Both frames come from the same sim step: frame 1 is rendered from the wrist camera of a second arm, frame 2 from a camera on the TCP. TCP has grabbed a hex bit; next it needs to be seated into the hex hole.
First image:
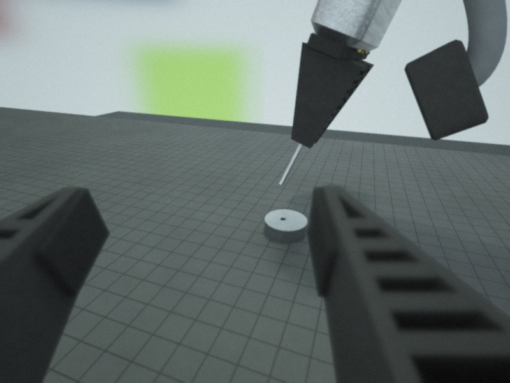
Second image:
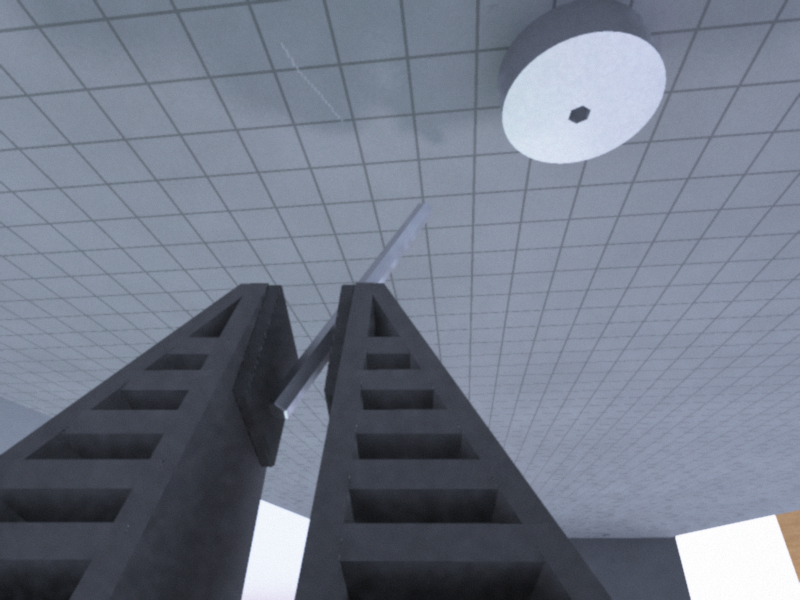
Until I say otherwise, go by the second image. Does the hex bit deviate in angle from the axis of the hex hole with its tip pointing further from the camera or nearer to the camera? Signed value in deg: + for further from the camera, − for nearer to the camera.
24

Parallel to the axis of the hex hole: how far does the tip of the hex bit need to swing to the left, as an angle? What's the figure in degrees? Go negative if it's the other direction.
17

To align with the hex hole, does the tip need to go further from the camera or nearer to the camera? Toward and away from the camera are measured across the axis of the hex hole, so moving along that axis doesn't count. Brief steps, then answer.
The second image: tip at [425, 208], hex hole at [579, 114]
The first image: tip at [280, 184], hex hole at [283, 219]
Let g be the gap along the axis, d the offset away from the second image's camera, and s the offset to the right in the second image
s ≈ -28.7 mm
In the second image it looks 6.2 mm out along the axis: 0.68 g + 0.72 d + 0.16 s = 6.2
In the first image it looks -3.2 mm across the axis (right is positive): -1.0 d - 0.07 s = -3.2
Solving: g = 10.4 mm, d = 5.2 mm
Answer: nearer

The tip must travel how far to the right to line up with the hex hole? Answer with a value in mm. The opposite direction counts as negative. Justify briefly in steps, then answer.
Tip at [425, 208], hex hole at [579, 114]
Gap along the axis ≈ 10.4 mm
Pushed straight in, it lands at [424, 167]
Its miss has a component of 160.3 px to the left
Scale that way ≈ 5.59 px/mm
Offset = 160.3 / 5.59 = 28.7 mm
Answer: 28.7

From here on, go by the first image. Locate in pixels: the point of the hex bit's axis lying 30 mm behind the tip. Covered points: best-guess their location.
[300, 145]

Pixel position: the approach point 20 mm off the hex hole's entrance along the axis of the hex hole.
[284, 189]

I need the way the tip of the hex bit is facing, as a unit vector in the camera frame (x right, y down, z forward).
[-0.44, 0.88, 0.17]

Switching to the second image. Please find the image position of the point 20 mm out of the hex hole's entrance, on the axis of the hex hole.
[603, 203]

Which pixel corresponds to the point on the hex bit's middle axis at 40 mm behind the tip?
[313, 361]

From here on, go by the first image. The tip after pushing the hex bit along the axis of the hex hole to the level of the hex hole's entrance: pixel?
[279, 198]
